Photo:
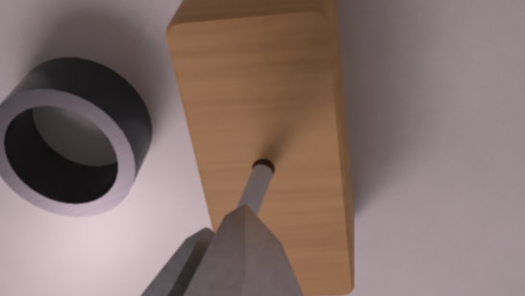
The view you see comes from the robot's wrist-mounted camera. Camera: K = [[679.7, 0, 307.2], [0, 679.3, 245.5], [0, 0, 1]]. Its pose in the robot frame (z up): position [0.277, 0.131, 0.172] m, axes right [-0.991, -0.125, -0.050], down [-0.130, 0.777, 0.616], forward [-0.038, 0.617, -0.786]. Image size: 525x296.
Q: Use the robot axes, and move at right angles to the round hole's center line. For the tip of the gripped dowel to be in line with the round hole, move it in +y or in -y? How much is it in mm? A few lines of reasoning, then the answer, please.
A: Move right ≈ 0.1 mm, along [-1.00, 0.08, 0.00]
Move away from the camera ≈ 0.6 mm, along [0.08, 1.00, 0.00]
y: 0.1 × 0.08 + 0.6 × 1.0 = 0.6 mm
Answer: 0.6 mm +y
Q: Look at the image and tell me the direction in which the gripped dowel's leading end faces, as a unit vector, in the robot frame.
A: [-0.12, -0.08, -0.99]
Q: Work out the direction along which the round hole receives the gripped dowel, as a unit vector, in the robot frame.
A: [0.00, 0.00, -1.00]
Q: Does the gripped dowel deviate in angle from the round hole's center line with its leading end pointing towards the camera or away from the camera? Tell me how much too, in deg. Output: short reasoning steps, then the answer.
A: If it were straight, the gripped dowel would be seen about 33° from end-on
It's seen about 38° from end-on
Its tail end leans 38 - 33 = 5° away from the camera, so its leading end points towards the camera
Answer: 5° towards
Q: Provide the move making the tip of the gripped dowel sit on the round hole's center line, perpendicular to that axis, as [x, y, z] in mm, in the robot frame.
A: [0.0, 0.6, 0.0]
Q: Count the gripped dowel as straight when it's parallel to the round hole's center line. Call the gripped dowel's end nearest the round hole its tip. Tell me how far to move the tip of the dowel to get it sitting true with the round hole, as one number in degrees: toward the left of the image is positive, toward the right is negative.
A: 7°
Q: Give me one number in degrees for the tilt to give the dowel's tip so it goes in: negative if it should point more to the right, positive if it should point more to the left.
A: +7°
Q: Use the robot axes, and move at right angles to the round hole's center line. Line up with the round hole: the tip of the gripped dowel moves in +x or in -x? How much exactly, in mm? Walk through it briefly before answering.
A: Move right ≈ 0.1 mm, along [-1.00, 0.08, 0.00]
Move away from the camera ≈ 0.6 mm, along [0.08, 1.00, 0.00]
x: 0.1 × -1.0 + 0.6 × 0.08 = -0.1 mm
Answer: 0.1 mm -x
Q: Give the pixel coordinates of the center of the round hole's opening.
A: (263,168)
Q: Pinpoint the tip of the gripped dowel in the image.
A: (262,172)
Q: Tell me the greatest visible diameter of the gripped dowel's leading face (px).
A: 21
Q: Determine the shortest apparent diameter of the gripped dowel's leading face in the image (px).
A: 16
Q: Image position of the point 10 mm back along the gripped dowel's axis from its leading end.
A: (252,198)
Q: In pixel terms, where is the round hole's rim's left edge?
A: (252,166)
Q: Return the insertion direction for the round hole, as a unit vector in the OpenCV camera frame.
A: [0.05, -0.62, 0.79]
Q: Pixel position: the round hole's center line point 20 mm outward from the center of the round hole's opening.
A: (254,217)
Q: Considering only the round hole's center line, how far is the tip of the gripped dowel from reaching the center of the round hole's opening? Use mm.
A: 2.6 mm
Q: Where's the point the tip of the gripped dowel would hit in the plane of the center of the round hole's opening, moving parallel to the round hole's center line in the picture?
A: (263,166)
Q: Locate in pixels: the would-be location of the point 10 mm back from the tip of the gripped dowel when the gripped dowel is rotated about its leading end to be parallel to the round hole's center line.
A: (258,196)
